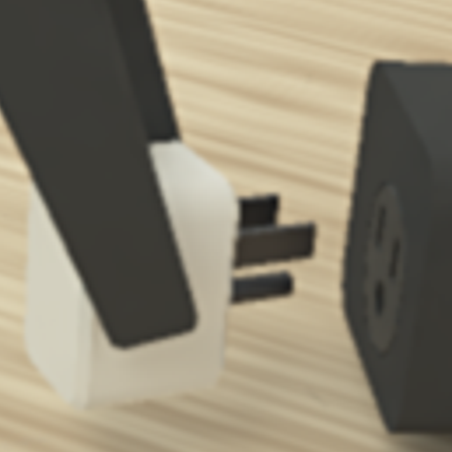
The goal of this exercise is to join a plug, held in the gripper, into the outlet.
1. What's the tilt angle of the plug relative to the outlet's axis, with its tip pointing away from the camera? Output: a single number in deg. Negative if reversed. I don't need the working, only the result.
18
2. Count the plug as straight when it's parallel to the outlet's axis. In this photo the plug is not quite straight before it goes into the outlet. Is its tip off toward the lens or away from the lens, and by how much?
Away from the lens, 18°
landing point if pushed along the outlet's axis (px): x=391, y=254
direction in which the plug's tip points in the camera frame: [0.88, -0.16, 0.44]
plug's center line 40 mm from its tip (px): x=79, y=282
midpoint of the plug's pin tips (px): x=293, y=252
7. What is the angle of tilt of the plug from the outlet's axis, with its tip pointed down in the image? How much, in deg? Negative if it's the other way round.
-8
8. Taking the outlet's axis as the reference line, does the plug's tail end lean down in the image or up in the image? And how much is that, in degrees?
down, 8°
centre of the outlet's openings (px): x=383, y=269
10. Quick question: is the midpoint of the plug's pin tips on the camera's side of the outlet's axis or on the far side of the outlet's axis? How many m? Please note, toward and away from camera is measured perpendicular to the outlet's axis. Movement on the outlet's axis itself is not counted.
Unclear from this view: somewhere between 0.0090 m to the camera's side and 0.0030 m to the far side. A closer look or another angle would help.
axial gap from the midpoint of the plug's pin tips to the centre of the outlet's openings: 0.0174 m
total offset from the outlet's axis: 0.0062 m
